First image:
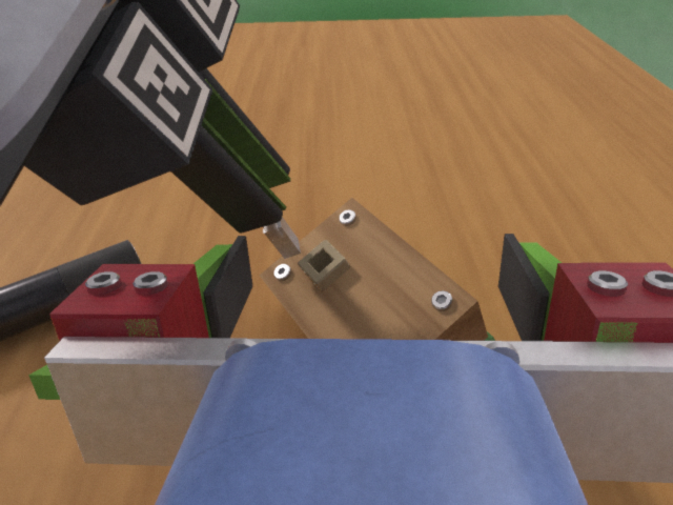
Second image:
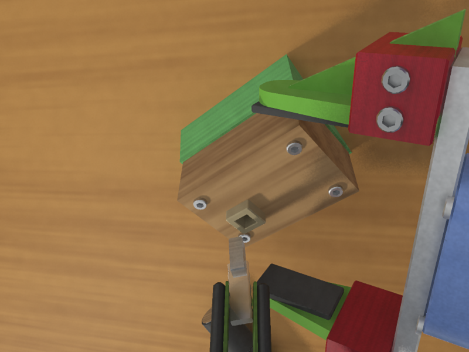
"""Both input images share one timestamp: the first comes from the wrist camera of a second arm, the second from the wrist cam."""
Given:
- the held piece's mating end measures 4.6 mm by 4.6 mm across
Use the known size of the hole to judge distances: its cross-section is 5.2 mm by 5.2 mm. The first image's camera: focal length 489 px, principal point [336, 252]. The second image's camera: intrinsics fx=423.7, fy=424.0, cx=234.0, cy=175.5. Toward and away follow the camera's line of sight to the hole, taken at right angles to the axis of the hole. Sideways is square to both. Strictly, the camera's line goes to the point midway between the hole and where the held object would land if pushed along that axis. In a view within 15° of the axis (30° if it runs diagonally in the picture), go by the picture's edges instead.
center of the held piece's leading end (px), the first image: [292, 250]
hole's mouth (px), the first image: [320, 260]
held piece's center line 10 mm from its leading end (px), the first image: [276, 229]
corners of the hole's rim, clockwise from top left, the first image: [307, 261], [322, 248], [333, 259], [318, 272]
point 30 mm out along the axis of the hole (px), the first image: [265, 184]
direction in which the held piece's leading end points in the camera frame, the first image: [0.30, 0.50, 0.81]
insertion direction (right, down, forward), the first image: [0.36, 0.54, 0.76]
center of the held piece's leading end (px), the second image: [236, 240]
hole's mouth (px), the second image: [245, 222]
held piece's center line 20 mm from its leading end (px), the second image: [239, 290]
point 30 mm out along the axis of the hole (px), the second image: [246, 303]
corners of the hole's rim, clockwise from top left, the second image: [234, 221], [247, 214], [256, 222], [244, 229]
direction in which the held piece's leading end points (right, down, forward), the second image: [-0.05, -0.65, 0.76]
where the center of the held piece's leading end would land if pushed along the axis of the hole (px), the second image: [236, 235]
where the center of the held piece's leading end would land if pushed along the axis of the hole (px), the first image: [295, 254]
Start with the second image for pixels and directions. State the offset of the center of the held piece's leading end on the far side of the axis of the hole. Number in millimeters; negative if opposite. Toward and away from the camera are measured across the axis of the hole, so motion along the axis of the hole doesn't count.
+7
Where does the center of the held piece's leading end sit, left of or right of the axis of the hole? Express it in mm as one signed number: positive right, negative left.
-3
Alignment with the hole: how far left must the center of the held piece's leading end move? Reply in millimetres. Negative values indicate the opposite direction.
-3
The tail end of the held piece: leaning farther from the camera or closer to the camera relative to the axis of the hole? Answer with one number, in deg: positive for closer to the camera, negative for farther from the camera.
+3
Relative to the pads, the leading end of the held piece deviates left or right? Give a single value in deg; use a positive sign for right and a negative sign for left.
-4
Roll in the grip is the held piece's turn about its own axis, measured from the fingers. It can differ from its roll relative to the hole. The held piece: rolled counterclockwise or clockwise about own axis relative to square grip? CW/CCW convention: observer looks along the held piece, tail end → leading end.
counterclockwise
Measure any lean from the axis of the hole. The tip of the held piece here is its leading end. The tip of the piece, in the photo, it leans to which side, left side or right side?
left
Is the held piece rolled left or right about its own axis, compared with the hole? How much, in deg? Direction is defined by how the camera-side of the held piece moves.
26° right
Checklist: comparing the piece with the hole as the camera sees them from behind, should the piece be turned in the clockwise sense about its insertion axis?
No
